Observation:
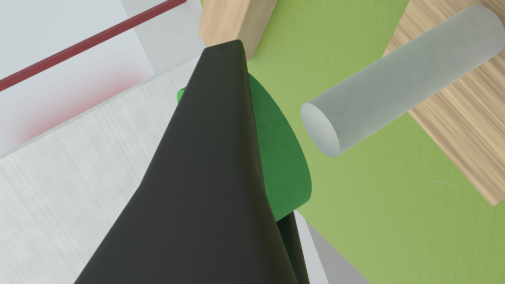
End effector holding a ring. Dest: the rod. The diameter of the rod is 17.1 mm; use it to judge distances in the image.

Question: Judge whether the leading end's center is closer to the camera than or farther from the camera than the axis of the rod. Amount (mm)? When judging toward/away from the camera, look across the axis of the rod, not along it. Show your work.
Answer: Leading end at (264, 134), rod at (319, 130)
Gap along the axis ≈ 15.8 mm
Pushed straight on, it lands at (313, 105)
Its miss has a component of 7.5 px closer to the camera
Scale that way ≈ 1.5 px/mm
Offset = 7.5 / 1.5 = 5.0 mm
So: 5.0 mm closer
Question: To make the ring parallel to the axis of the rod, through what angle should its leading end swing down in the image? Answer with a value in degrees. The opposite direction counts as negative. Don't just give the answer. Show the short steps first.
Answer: Leading end at (264, 134)
10 mm back along its center line: (231, 154)
If it were straight, that would be at (231, 154)
The difference has a component of 0.3 px up in the image
At about 3.98 px/mm, that's 0.3 / 3.98 = 0.1 mm
Its back end leans asin(0.1 / 10) = 1° that way, so its leading end points down in the image
So: -1
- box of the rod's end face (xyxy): [300, 102, 339, 157]
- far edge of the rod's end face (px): (309, 136)
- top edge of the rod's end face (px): (303, 103)
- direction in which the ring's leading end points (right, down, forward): [0.83, -0.49, 0.26]
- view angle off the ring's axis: 73 degrees
